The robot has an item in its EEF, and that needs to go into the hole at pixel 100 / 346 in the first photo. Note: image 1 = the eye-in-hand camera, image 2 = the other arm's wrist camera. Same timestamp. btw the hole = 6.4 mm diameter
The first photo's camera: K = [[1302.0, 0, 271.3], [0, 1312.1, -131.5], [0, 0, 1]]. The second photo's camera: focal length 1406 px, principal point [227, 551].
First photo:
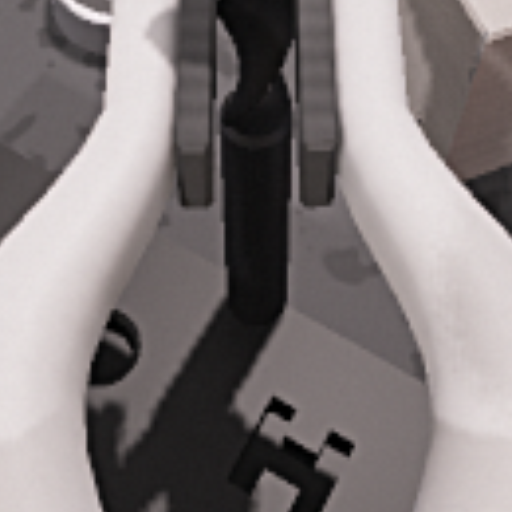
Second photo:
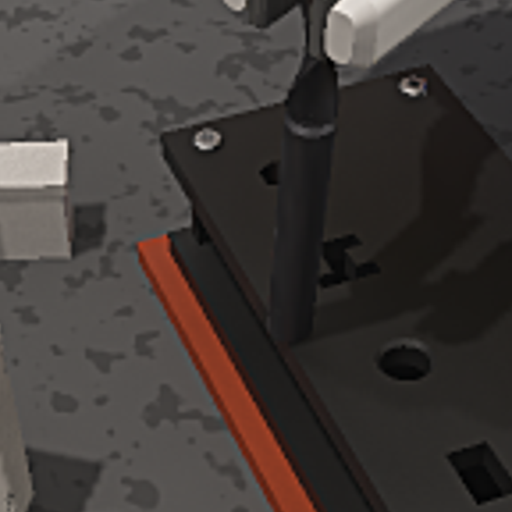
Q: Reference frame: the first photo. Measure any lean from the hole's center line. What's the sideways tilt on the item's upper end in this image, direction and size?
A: Left, 4°
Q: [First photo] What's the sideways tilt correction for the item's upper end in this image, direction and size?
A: Right, 4°
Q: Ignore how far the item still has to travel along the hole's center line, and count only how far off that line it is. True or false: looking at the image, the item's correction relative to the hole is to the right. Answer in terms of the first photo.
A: False
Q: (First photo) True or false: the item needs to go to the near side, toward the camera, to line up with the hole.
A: True
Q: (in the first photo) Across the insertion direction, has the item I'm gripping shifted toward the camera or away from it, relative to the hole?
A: It has shifted away from the camera.
